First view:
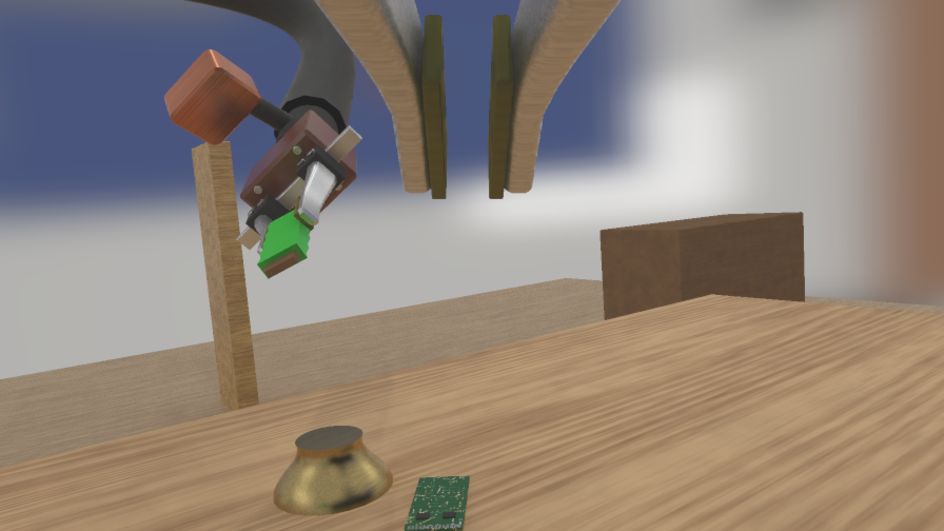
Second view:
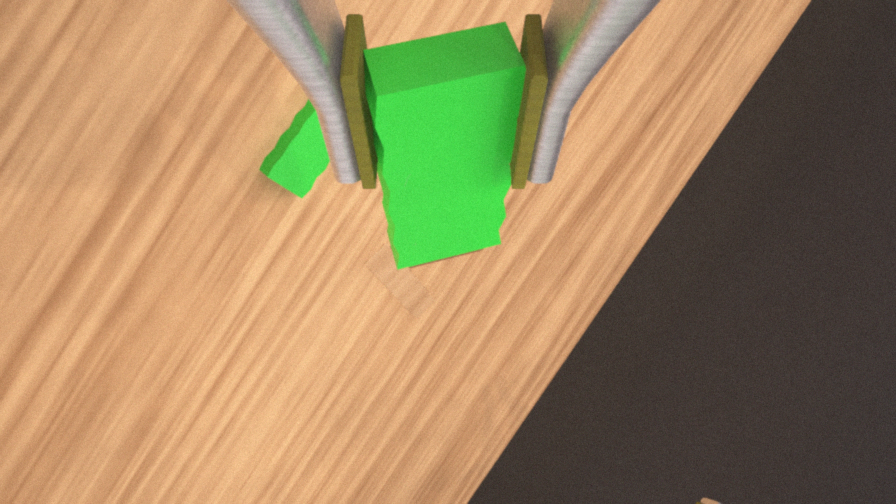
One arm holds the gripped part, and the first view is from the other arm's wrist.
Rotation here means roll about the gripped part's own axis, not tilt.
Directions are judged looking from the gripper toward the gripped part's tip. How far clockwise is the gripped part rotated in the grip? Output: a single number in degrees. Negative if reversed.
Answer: -16
